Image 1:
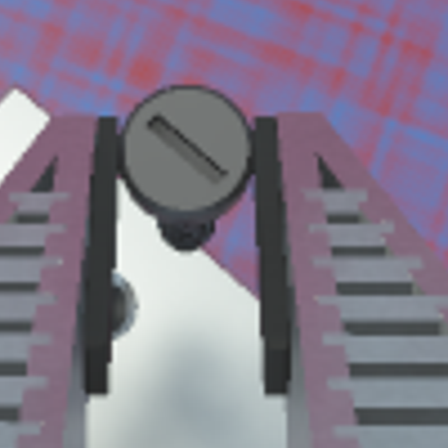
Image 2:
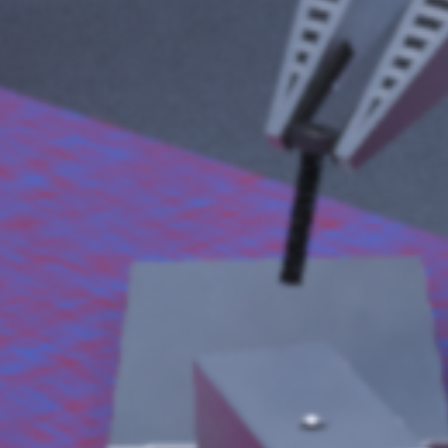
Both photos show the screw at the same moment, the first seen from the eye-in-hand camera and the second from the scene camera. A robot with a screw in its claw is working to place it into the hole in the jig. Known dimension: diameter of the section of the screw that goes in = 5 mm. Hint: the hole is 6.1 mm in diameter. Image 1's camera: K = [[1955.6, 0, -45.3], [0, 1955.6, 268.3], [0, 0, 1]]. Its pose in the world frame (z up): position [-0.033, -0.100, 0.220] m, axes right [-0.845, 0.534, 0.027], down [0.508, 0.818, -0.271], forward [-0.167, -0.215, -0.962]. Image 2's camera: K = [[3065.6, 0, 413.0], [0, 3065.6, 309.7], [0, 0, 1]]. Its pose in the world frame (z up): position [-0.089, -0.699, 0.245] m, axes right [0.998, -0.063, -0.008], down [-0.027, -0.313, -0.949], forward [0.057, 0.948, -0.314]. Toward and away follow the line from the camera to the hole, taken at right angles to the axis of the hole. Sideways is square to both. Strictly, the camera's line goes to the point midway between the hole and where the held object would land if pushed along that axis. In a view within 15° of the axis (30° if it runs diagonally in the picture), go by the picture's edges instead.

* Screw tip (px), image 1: (186, 224)
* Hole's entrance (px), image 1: (98, 305)
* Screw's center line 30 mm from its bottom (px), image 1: (186, 153)
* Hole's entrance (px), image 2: (312, 423)
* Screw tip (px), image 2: (290, 282)
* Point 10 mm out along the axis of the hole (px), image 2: (311, 375)
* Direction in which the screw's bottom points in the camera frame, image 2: [-0.18, 0.95, 0.27]
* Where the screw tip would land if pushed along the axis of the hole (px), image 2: (293, 419)
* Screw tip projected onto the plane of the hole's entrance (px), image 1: (145, 308)
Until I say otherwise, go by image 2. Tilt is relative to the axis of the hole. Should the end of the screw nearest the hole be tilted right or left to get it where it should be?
right
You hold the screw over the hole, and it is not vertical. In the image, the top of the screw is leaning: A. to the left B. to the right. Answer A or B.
B
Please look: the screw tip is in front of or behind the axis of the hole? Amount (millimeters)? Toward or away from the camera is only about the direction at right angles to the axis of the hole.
Behind, 2.6 mm
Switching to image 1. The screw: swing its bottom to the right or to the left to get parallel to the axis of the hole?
Left
